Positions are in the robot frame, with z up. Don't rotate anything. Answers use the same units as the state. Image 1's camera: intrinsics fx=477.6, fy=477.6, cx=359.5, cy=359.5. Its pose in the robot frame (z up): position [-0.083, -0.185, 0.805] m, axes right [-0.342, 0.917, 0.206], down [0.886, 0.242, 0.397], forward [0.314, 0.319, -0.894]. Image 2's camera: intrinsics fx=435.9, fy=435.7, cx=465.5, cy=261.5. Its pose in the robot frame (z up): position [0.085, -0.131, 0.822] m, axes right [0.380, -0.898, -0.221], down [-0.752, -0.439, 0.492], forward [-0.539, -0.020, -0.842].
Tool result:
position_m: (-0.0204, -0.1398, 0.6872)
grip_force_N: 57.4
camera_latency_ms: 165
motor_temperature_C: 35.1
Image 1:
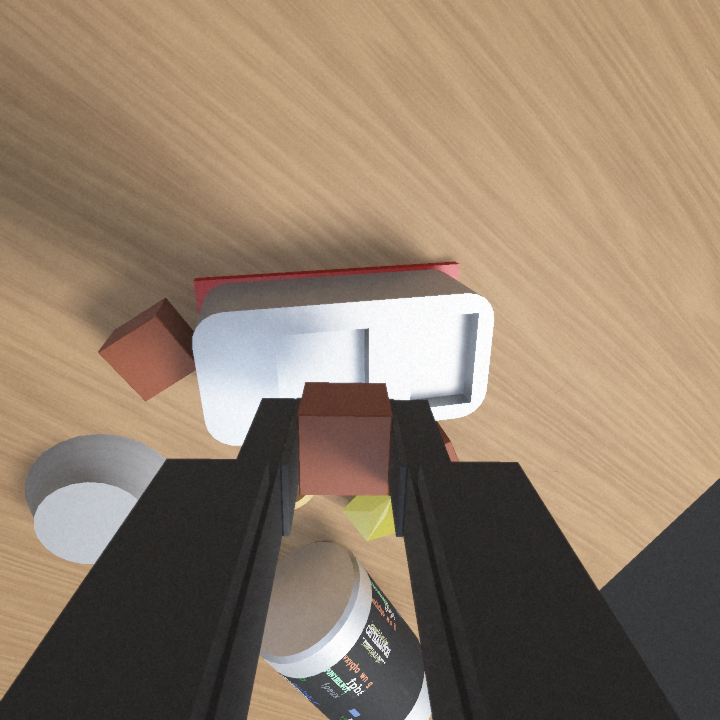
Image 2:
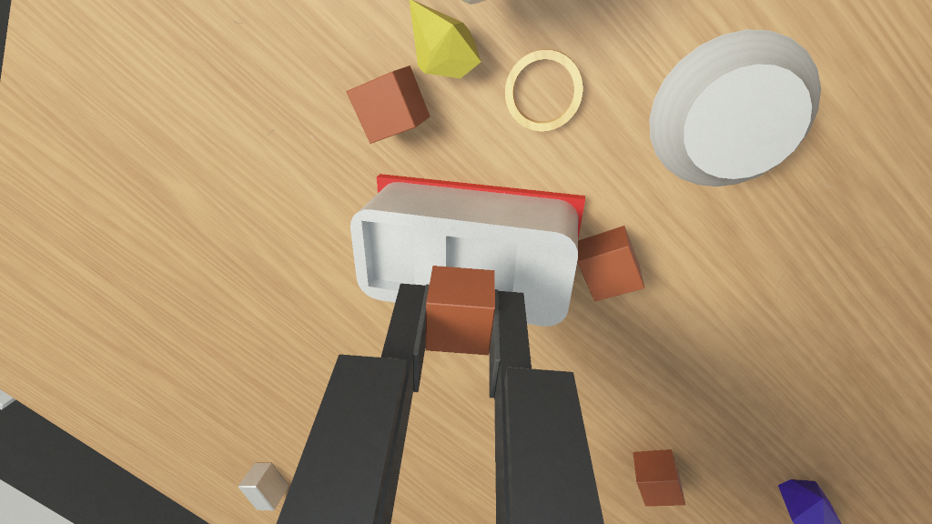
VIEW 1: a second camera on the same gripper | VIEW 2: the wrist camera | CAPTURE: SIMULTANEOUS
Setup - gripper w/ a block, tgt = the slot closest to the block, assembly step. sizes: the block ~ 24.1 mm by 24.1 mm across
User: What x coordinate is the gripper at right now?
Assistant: -0.0204 m

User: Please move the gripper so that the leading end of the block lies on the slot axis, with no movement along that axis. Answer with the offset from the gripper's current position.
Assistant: (-0.0027, -0.0042, 0.0000)
